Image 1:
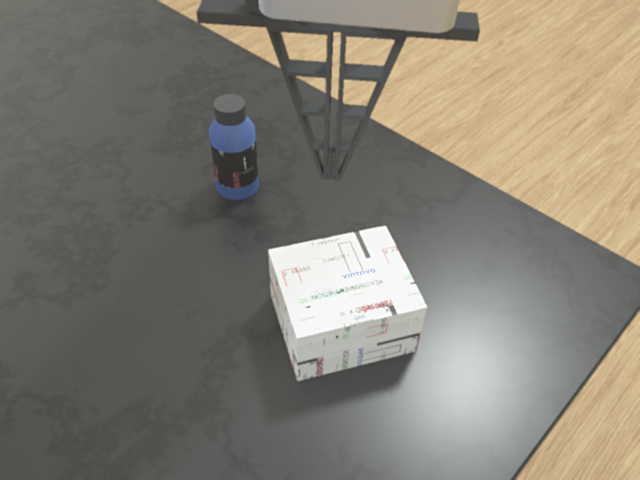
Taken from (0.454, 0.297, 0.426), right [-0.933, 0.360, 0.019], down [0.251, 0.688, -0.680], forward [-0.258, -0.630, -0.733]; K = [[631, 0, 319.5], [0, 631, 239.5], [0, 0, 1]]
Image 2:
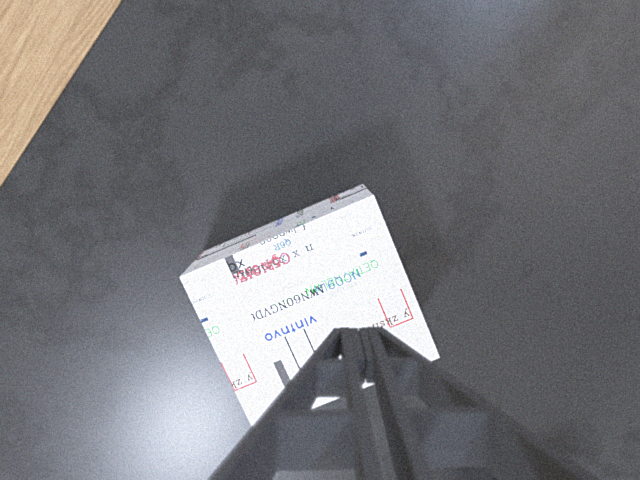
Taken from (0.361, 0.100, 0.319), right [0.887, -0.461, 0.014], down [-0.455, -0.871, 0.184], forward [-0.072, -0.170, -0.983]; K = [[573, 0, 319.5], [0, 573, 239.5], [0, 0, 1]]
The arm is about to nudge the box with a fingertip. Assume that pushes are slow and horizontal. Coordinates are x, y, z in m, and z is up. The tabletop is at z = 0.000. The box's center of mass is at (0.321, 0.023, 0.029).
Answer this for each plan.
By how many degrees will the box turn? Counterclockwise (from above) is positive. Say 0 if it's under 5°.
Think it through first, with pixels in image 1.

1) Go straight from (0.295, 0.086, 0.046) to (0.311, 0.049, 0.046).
Center of mass: (343, 300)
Path: (412, 342) to (370, 308)
The line of the push goes through the center of mass.
That leaves almost no lever to turn it.
Answer: 0
